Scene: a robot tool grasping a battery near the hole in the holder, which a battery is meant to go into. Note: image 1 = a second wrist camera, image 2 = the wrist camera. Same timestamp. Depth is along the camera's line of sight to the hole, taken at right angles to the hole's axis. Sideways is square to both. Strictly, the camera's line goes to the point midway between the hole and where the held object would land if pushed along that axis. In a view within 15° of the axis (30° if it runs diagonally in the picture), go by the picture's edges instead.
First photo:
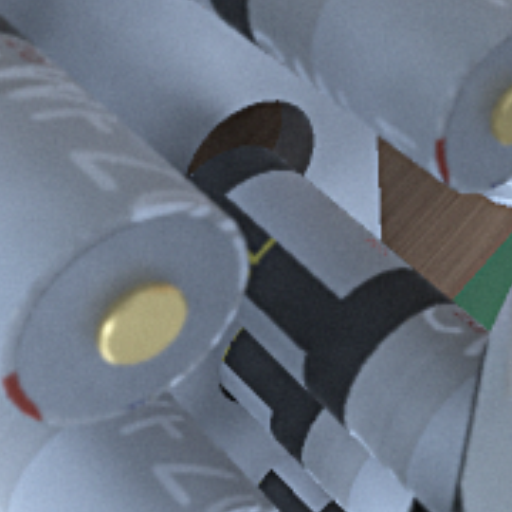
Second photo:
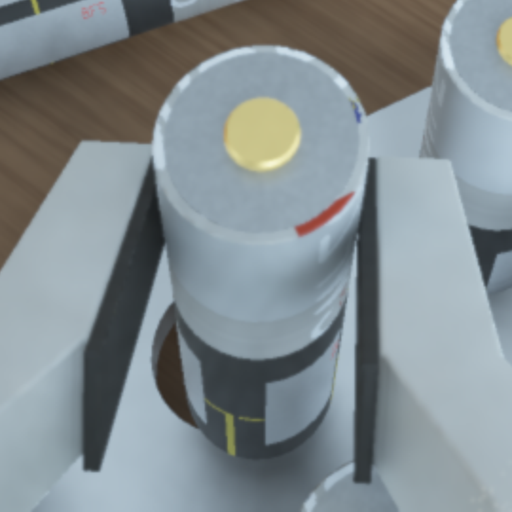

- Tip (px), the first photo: (226, 205)
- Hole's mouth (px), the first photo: (252, 166)
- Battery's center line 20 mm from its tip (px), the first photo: (320, 290)
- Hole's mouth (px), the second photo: (230, 350)
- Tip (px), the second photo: (260, 380)
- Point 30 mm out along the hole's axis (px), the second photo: (220, 260)
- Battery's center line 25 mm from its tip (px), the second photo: (261, 307)
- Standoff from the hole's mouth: 2.8 mm
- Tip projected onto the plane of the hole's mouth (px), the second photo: (260, 386)
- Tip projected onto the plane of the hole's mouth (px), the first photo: (214, 194)
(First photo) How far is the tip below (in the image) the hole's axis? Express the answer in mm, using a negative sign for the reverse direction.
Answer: 5.9
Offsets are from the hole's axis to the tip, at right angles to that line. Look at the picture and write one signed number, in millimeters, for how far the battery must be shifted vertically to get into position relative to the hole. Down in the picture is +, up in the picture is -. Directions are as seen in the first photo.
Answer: -5.9 mm
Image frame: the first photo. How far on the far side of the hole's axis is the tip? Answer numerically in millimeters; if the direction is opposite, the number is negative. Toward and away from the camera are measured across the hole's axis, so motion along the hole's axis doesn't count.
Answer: -1.5
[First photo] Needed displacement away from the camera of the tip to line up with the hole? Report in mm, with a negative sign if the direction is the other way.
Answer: 1.5
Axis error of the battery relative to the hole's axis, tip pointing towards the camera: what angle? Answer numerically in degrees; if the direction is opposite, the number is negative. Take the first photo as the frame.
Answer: 1
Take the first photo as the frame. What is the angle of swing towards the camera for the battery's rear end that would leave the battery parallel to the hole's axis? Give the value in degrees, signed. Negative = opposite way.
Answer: 1
